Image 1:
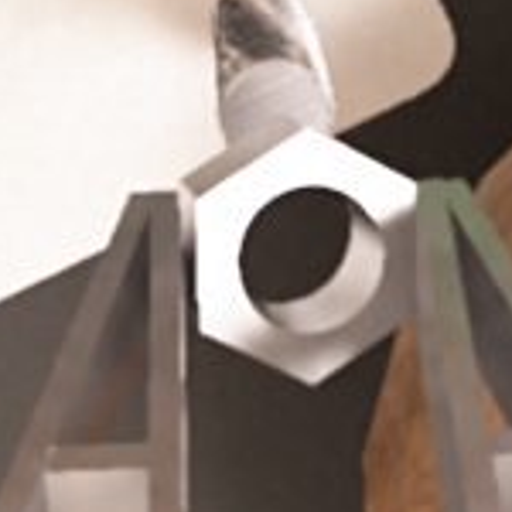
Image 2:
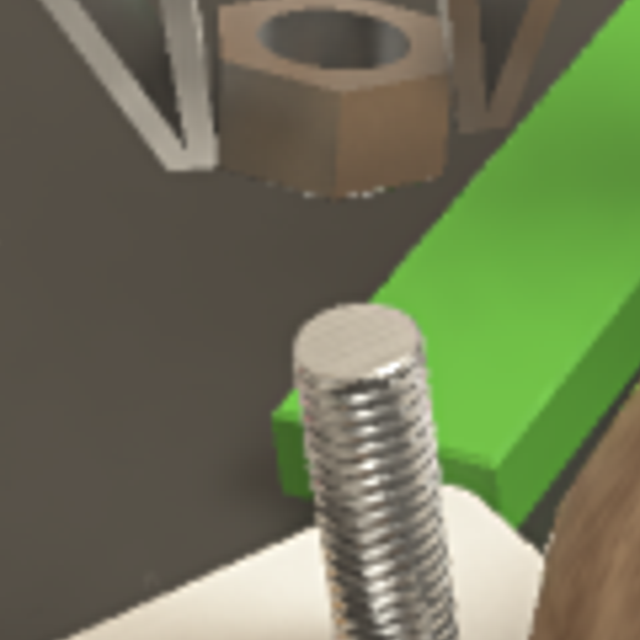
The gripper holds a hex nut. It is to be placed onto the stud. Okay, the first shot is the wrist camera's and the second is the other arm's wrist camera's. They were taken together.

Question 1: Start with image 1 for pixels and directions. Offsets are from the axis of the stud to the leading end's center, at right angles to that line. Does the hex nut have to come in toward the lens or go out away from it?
in
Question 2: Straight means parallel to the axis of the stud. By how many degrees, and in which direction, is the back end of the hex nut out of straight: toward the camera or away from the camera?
7°, toward the camera
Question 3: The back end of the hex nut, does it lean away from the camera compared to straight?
No
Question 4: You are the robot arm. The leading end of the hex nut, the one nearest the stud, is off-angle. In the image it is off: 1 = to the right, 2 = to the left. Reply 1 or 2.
2
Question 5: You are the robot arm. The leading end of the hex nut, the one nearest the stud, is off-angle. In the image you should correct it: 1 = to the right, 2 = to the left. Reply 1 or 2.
1
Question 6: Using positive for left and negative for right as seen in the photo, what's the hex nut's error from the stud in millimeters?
+0.7 mm
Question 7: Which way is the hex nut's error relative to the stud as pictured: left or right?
Left
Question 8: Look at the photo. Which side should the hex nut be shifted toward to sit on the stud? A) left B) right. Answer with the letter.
B
